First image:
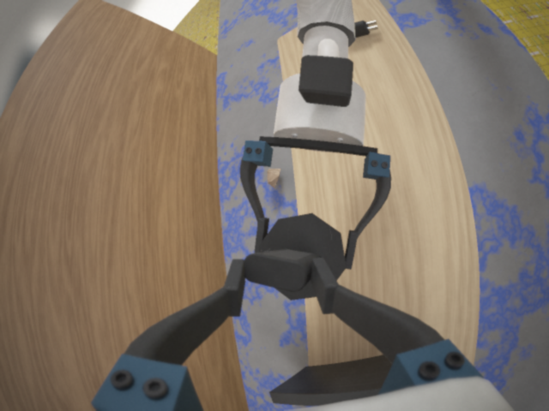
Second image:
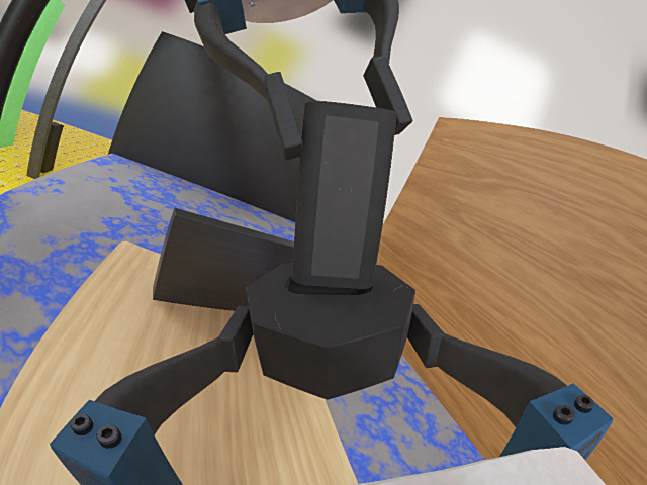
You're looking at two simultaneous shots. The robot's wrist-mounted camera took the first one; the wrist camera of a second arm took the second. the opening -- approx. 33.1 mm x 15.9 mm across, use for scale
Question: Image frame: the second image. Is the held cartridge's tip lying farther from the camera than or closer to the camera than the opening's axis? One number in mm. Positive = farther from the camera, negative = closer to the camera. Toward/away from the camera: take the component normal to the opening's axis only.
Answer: -2
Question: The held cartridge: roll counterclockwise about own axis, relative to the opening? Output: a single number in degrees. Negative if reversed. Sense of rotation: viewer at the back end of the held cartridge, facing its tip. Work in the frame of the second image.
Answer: 4
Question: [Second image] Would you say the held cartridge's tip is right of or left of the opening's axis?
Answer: Right
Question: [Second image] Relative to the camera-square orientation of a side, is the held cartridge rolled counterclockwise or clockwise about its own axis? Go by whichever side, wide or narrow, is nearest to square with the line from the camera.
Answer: Counterclockwise
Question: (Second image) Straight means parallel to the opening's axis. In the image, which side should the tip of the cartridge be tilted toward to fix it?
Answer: Right
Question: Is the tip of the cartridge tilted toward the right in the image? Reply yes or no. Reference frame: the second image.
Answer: no
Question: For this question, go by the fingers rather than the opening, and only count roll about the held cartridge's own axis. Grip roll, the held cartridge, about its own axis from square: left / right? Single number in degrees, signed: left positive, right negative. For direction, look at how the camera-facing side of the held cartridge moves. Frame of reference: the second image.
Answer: 10
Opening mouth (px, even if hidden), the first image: (301, 264)
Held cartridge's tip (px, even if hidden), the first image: (299, 260)
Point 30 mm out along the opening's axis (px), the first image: (296, 269)
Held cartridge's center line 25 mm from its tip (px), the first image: (292, 264)
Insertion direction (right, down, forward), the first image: [0.20, 0.12, 0.97]
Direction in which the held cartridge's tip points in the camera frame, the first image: [0.30, 0.12, 0.95]
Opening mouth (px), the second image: (328, 283)
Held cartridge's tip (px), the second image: (332, 280)
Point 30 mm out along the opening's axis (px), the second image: (329, 210)
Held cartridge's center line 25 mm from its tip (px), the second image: (339, 218)
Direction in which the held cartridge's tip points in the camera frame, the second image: [-0.09, 0.94, 0.34]
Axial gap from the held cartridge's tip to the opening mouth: 3 mm
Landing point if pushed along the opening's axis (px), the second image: (332, 286)
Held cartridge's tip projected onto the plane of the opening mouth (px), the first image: (300, 260)
